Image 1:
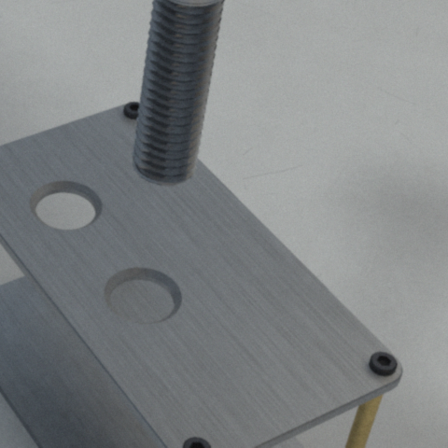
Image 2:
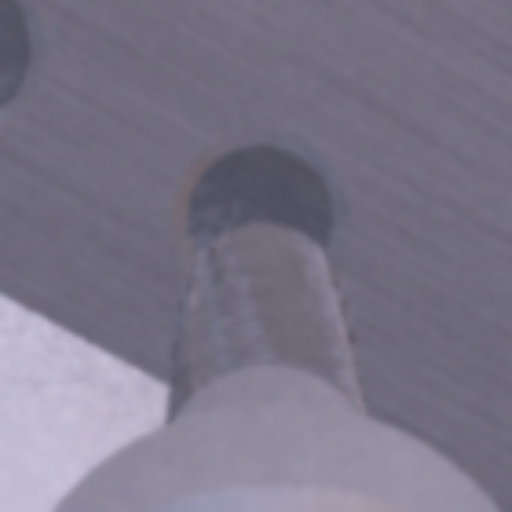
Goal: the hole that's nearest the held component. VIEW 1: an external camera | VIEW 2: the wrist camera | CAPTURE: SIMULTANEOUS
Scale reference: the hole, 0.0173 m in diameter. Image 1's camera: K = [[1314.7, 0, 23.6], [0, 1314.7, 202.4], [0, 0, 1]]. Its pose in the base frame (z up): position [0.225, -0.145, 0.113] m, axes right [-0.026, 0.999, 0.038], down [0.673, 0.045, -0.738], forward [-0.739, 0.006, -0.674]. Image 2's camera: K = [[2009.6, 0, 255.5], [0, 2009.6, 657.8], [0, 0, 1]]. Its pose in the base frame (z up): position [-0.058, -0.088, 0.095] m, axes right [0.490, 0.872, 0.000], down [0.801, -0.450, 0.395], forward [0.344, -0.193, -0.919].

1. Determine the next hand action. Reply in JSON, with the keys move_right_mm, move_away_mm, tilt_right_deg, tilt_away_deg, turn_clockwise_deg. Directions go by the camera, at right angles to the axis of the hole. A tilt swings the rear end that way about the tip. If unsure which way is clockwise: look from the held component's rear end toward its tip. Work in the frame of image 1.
{"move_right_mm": -0.5, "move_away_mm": -0.8, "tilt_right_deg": 0, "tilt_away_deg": 0, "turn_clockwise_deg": 0}
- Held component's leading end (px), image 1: (163,166)
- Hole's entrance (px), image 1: (142,295)
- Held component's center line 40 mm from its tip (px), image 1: (183,31)
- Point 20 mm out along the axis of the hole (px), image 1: (150,241)
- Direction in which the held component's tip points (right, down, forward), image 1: [-0.04, 0.74, 0.67]
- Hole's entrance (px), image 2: (260,222)
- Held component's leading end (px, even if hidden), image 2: (263,303)
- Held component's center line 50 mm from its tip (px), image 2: (268,461)
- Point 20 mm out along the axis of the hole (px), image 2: (260,258)
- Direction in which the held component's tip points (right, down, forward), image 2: [0.00, -0.39, 0.92]
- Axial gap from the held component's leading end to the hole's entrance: 44.6 mm
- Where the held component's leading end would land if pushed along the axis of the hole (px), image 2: (261,214)
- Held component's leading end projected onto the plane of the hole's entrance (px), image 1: (145,293)

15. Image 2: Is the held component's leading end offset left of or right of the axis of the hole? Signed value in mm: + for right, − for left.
0.2
